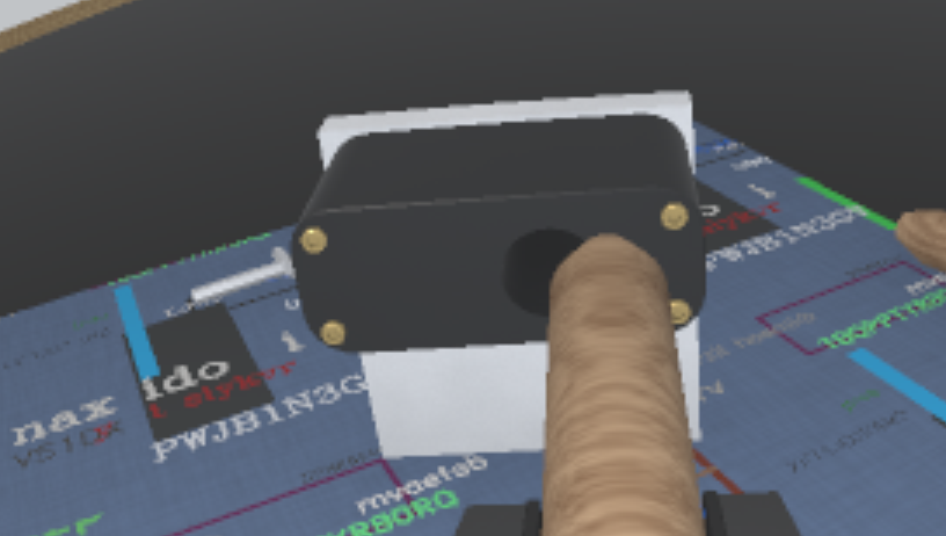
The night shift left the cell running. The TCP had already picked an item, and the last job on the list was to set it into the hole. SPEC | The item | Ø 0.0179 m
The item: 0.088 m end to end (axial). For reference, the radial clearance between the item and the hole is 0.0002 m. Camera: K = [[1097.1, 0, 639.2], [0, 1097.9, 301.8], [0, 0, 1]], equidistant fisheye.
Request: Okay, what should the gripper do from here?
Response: Shift the item 10 mm left and 14 mm farther from the camera. Then slide it straight in.
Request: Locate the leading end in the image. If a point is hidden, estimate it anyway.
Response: [607, 262]
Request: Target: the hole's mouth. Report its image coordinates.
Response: [550, 273]
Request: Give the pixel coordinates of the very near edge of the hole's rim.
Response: [550, 228]
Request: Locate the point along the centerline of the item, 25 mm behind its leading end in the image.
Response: [611, 344]
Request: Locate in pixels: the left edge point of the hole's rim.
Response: [500, 273]
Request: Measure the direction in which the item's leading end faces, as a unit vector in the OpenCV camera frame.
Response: [-0.05, -0.49, 0.87]
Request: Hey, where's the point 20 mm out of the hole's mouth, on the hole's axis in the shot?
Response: [547, 331]
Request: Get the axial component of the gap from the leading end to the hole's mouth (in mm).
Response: 21
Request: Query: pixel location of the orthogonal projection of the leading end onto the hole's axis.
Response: [547, 334]
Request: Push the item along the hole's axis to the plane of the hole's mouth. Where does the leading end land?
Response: [605, 206]
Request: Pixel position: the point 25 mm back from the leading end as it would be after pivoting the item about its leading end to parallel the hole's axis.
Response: [610, 346]
